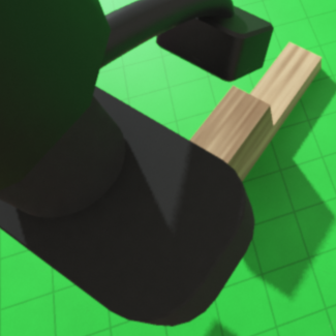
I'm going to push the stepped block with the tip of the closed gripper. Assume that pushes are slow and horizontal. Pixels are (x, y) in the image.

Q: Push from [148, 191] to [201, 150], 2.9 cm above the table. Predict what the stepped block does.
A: It slides along with almost no turn.
